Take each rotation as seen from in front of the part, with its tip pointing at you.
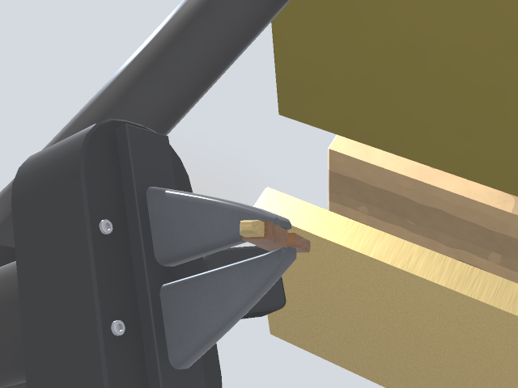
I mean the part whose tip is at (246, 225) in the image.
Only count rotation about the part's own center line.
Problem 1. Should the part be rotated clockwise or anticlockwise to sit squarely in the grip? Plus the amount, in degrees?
anticlockwise, 12°
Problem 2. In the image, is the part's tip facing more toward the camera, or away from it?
toward
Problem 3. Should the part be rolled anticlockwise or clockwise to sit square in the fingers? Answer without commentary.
anticlockwise
